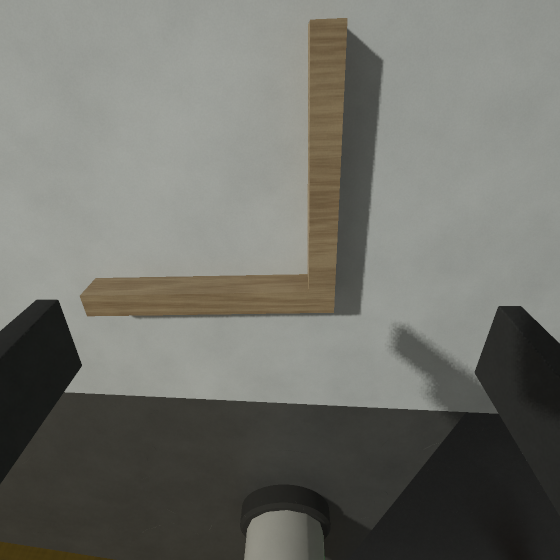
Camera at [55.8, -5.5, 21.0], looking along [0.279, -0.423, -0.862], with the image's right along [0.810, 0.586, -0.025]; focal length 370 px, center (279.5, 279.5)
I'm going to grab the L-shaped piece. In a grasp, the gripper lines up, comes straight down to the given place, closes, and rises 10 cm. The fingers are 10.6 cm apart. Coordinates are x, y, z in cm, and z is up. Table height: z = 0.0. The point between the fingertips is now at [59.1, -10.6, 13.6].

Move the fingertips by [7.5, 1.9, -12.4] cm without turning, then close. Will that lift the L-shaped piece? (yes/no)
no

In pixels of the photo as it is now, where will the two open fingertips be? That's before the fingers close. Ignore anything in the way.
[315, 240] and [500, 242]

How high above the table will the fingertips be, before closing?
1.2 cm

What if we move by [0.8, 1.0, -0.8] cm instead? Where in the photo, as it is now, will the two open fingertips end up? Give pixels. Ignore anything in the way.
[127, 305] and [522, 311]

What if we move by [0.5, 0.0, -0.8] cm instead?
[103, 324] and [483, 330]

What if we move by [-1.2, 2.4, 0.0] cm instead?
[59, 241] and [542, 246]

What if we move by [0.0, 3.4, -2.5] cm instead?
[159, 201] and [546, 204]

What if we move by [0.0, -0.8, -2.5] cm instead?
[102, 300] and [430, 305]

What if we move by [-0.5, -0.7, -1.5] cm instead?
[73, 309] and [431, 314]
